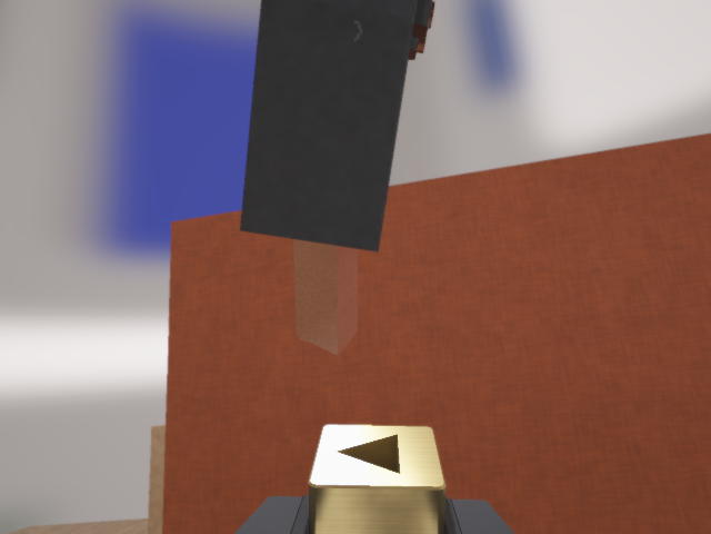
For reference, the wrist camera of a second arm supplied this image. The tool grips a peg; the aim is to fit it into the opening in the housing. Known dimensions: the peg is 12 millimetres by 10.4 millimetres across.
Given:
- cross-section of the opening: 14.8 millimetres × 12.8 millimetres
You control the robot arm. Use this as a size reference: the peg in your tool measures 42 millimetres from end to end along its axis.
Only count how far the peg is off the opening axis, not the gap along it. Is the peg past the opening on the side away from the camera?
No
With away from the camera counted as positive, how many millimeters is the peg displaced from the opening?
-2.1 mm
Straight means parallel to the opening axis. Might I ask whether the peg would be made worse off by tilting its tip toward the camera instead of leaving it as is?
No
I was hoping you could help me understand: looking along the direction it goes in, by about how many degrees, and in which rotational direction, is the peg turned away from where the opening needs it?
13.9° clockwise
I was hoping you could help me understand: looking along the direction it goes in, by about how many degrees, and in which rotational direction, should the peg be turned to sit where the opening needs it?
13.9° counterclockwise
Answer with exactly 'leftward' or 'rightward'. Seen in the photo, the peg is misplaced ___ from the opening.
leftward
